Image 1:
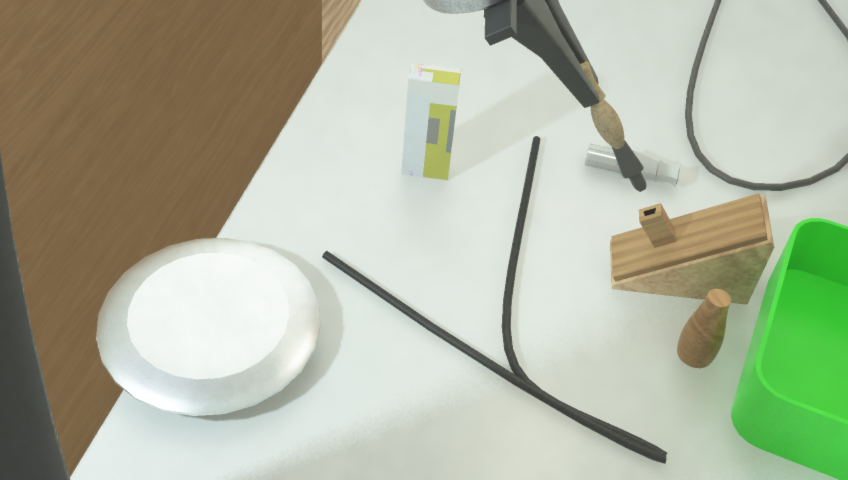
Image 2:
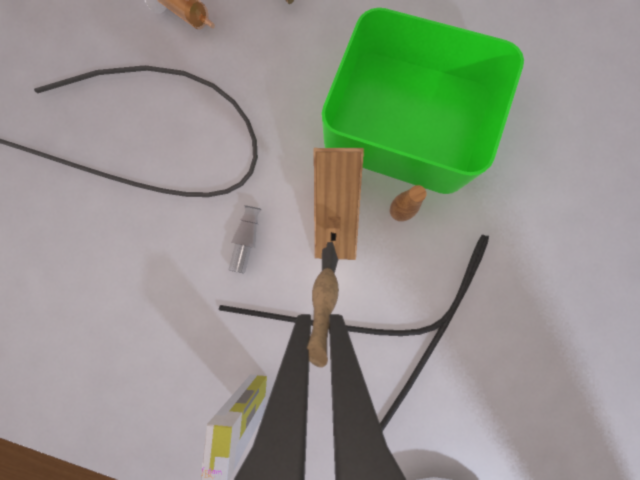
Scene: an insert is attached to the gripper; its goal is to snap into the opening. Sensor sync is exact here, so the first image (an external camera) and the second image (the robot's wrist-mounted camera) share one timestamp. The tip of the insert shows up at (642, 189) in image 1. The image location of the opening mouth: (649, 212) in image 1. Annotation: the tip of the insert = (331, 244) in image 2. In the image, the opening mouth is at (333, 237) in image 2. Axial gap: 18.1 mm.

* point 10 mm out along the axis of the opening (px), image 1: (643, 200)
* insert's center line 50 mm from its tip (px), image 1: (609, 126)
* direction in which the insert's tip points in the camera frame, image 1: [0.47, 0.64, 0.61]
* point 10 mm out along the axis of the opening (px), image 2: (332, 243)
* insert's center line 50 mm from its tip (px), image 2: (325, 287)
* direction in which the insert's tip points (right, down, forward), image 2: [0.10, -0.41, 0.90]
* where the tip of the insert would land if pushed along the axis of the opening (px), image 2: (332, 233)
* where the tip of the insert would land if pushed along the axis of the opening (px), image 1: (654, 209)

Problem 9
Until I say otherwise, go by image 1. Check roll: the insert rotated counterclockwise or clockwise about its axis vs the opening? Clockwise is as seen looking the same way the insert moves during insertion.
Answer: counterclockwise

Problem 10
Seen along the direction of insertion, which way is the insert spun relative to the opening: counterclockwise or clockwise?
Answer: It's spun counterclockwise.

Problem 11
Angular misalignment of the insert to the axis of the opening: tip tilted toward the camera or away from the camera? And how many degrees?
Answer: toward, 1°
